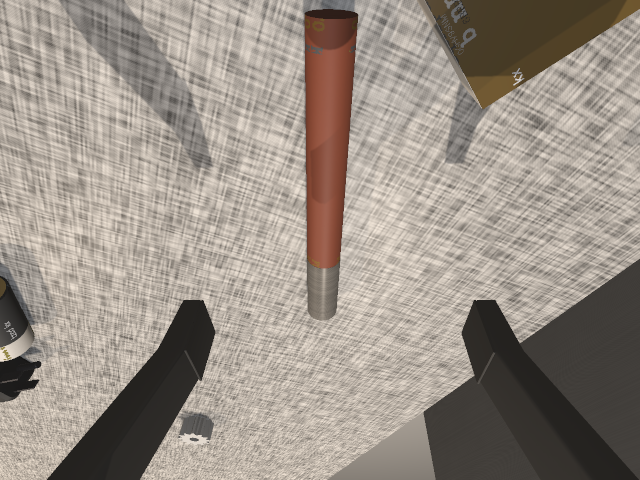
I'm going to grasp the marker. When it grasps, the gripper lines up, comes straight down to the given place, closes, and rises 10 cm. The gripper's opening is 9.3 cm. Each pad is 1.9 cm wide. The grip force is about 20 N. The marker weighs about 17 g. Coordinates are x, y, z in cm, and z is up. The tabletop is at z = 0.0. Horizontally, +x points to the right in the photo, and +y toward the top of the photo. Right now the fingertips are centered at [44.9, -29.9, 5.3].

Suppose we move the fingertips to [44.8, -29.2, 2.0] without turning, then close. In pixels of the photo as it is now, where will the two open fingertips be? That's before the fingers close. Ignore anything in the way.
[224, 242] and [445, 241]

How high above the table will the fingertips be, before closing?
2.0 cm

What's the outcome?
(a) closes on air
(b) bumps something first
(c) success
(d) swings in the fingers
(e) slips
a
